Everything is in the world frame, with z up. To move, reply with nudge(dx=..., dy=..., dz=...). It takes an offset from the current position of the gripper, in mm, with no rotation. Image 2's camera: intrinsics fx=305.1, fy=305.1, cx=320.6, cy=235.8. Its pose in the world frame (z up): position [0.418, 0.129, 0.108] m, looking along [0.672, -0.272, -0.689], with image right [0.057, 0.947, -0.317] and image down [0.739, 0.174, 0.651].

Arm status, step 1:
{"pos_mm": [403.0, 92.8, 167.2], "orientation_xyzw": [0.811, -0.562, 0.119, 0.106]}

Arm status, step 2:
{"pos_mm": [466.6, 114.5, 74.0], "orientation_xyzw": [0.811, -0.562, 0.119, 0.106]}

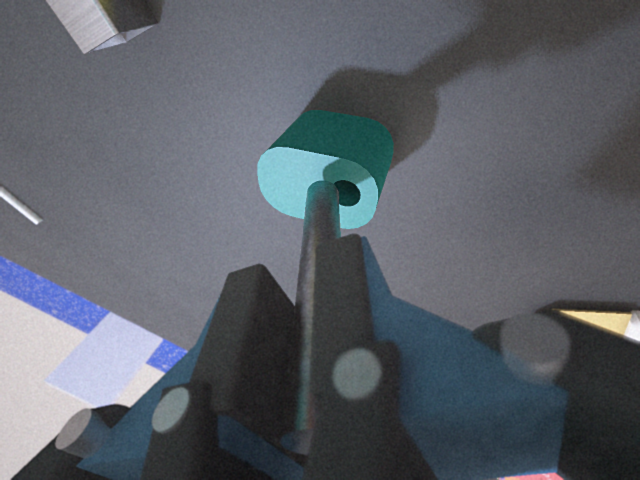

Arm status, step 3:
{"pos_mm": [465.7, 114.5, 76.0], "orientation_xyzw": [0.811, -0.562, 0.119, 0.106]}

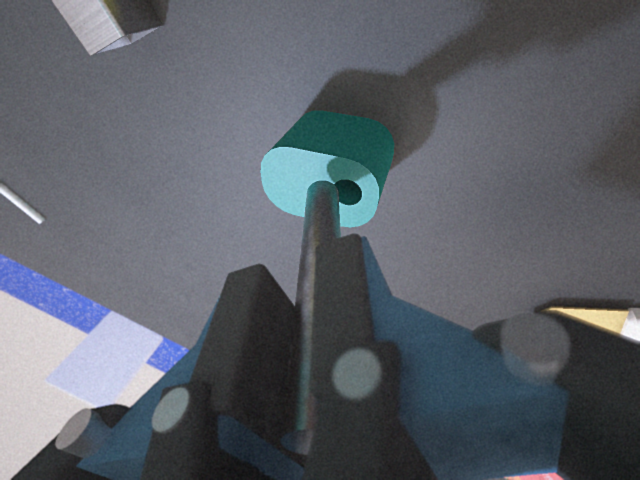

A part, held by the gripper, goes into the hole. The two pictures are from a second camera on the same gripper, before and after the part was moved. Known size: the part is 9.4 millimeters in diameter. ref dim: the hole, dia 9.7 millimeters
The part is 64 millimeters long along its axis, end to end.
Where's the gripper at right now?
[465.7, 114.5, 76.0]
